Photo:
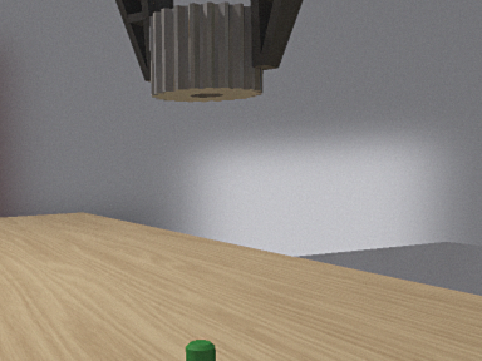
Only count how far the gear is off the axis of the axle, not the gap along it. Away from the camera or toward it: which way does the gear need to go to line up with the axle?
toward
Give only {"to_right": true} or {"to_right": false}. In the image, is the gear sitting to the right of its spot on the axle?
{"to_right": true}
